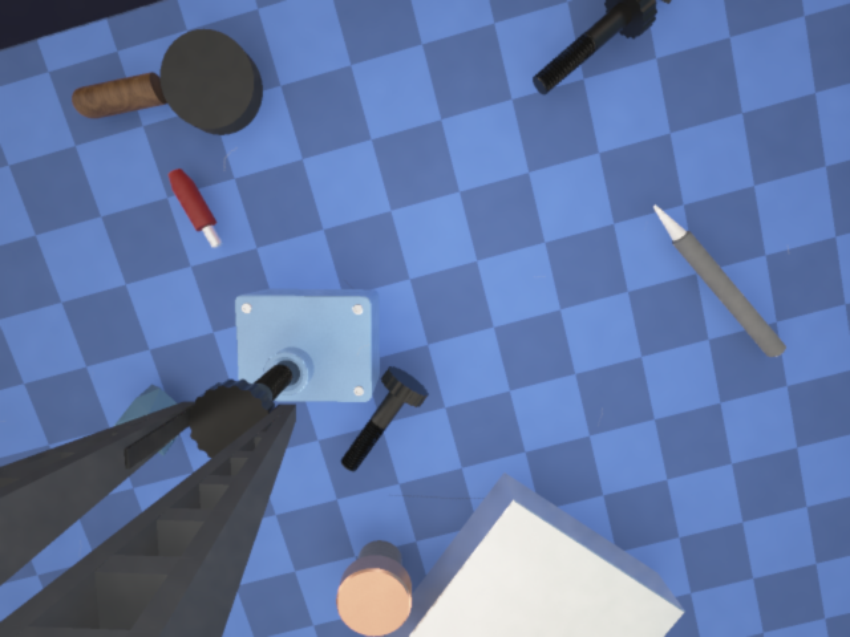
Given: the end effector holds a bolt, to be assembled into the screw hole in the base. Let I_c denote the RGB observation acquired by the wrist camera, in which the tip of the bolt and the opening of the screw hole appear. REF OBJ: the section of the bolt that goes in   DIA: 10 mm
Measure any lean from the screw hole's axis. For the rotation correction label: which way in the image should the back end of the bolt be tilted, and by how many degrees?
Left, 2°

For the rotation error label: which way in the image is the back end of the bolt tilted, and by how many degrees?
Right, 2°

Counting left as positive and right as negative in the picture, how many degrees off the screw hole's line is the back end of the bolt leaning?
-2°
